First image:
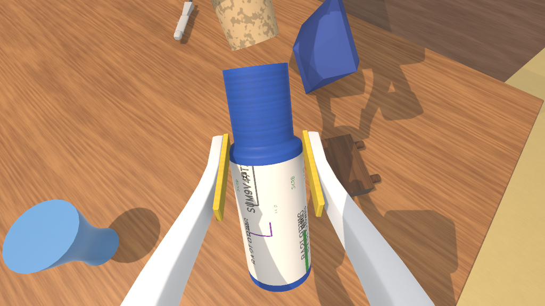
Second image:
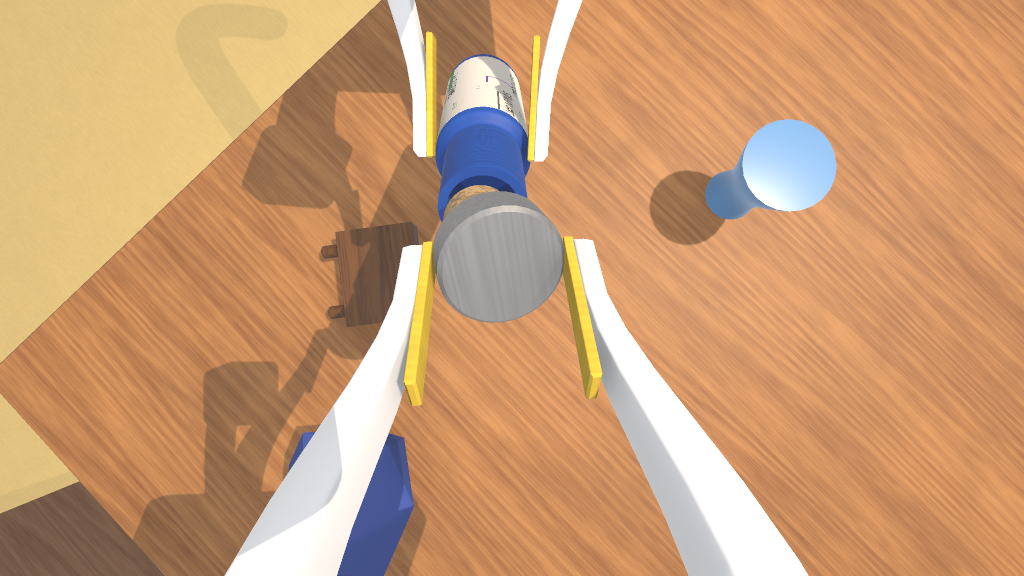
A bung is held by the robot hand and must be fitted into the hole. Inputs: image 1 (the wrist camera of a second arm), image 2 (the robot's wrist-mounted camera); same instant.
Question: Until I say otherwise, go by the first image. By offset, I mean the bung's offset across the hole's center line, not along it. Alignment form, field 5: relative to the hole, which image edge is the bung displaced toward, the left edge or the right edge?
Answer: Right edge

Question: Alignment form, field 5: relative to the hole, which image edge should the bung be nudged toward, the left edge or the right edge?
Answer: Left edge

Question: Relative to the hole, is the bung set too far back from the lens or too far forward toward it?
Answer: Too far forward toward the lens, 2.0 mm.

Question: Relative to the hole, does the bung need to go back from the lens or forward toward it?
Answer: Back from the lens, 2.0 mm.

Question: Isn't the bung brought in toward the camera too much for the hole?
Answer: Yes

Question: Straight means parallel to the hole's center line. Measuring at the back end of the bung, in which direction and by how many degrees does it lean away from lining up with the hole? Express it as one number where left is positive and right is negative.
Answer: +12°

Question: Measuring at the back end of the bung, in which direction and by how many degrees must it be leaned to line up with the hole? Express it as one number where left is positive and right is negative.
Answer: -12°

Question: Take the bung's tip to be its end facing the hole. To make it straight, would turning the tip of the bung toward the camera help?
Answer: Yes

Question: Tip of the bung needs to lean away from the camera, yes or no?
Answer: No
